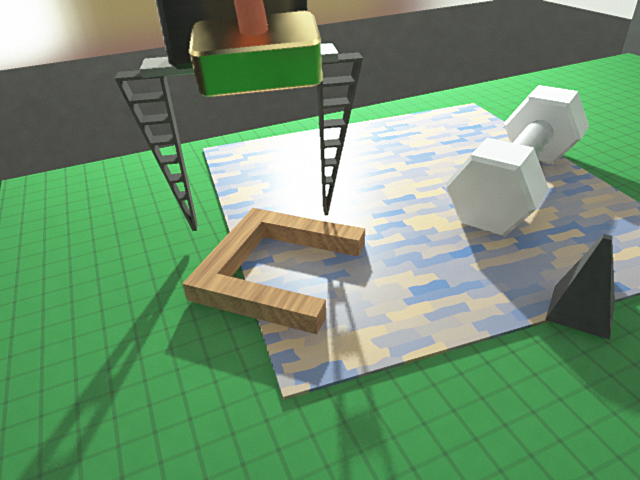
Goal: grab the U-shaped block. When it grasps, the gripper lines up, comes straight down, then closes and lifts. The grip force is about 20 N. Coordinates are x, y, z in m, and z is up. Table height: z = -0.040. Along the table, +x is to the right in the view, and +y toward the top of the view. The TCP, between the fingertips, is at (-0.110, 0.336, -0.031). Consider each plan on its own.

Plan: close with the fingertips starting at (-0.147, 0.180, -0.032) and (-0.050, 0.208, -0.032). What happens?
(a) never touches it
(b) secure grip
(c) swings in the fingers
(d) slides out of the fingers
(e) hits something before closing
a

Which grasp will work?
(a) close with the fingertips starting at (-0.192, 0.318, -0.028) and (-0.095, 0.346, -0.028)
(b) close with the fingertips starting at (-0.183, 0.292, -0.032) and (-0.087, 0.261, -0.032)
(b)

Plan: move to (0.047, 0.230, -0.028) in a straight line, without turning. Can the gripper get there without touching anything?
No.

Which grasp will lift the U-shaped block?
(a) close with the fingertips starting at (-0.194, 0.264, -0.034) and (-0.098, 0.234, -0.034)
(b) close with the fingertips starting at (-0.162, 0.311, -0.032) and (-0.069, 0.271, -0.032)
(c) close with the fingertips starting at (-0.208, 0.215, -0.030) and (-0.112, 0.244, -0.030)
(b)

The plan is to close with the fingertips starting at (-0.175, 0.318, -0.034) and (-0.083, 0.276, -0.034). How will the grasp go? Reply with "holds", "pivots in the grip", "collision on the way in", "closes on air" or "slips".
holds

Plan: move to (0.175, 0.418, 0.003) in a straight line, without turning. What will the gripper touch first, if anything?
The U-shaped block

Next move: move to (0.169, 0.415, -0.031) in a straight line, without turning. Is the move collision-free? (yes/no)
no

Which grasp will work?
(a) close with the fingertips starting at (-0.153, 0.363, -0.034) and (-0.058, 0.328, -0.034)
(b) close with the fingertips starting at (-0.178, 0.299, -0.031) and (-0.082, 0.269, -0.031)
(b)

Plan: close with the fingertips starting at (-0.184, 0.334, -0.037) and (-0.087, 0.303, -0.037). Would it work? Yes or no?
Yes
